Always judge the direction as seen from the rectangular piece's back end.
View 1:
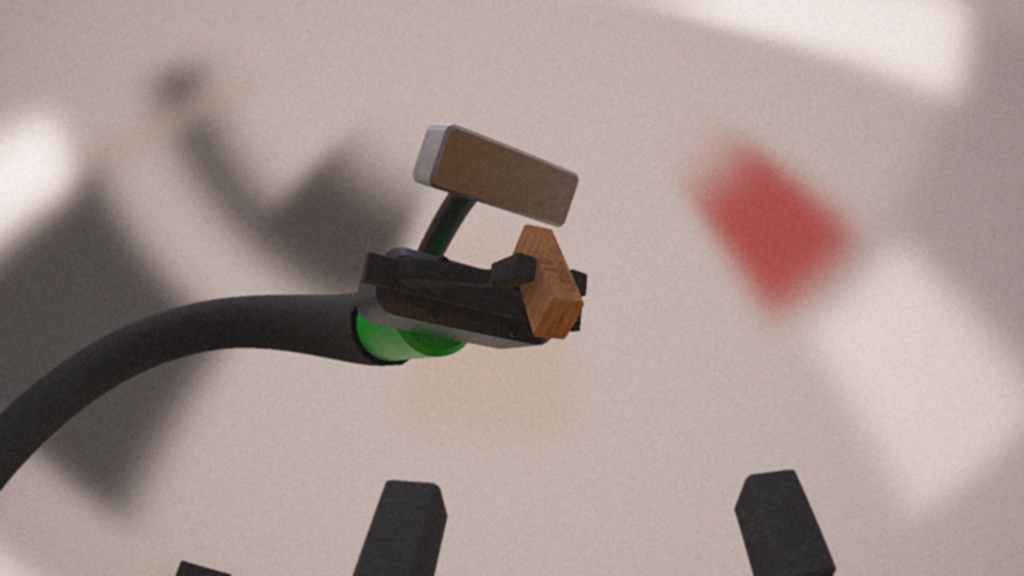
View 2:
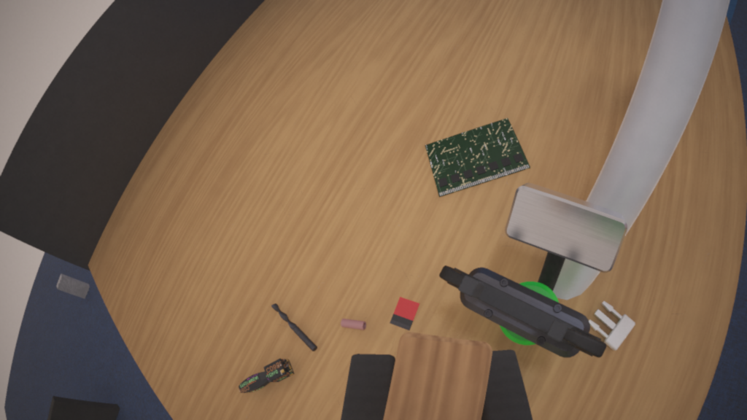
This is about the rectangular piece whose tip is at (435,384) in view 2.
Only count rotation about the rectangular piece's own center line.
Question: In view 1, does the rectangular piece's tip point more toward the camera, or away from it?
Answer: Toward
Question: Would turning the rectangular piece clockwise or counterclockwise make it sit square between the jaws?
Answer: Counterclockwise
